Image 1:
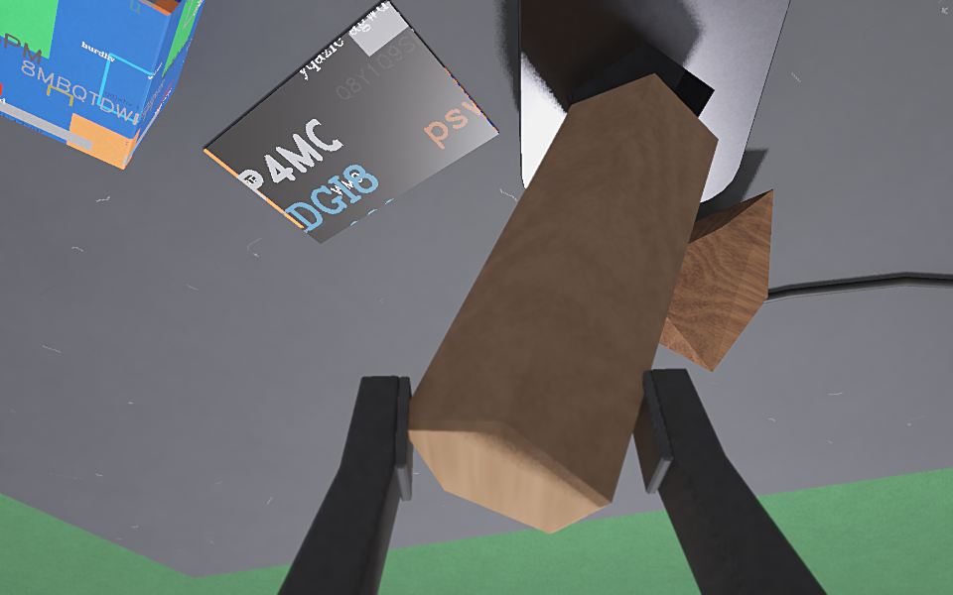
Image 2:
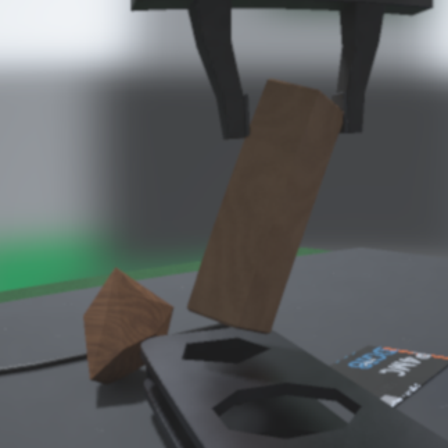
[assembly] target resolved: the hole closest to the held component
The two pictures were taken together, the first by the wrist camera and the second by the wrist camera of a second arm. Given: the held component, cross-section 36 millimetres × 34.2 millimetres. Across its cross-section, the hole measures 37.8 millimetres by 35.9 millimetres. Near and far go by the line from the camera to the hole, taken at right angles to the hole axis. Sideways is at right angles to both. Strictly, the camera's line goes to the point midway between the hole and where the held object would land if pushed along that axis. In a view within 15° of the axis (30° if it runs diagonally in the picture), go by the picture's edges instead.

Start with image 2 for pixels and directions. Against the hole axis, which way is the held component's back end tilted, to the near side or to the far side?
far side
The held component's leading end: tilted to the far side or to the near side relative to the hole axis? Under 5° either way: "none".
near side
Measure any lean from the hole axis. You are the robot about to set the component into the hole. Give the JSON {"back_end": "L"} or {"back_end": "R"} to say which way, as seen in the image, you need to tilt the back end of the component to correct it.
{"back_end": "L"}
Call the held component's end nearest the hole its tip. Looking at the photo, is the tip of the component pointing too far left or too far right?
It's pointing too far left.
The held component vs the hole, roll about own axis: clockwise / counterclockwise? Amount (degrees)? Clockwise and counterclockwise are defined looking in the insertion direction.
clockwise, 4°
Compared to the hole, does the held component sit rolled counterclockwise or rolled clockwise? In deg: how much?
clockwise, 4°
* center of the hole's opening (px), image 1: (636, 114)
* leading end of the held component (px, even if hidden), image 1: (639, 138)
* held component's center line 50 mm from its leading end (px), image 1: (580, 280)
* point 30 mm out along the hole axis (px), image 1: (654, 185)
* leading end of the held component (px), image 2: (225, 320)
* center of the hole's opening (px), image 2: (222, 350)
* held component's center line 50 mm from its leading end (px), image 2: (264, 202)
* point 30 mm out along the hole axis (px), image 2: (220, 276)
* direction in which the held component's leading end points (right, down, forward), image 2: [-0.32, 0.95, 0.00]
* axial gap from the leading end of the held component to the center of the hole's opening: 12.3 mm
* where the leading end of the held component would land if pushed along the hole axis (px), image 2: (226, 350)
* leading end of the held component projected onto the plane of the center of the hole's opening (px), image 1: (632, 111)
